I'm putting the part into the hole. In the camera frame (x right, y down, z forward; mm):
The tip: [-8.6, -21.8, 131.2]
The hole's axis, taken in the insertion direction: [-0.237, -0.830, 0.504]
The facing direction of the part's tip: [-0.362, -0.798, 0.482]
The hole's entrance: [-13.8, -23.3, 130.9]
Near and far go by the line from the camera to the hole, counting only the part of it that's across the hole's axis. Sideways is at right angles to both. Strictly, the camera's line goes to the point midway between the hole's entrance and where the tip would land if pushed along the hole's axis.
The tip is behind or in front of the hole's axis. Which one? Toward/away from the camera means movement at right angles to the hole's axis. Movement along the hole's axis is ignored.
Behind
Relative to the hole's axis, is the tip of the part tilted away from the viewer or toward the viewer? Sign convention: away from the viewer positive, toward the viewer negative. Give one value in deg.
-0.9
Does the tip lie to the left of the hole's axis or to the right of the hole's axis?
Right
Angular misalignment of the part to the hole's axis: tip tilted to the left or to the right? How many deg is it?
Left, 7.5°
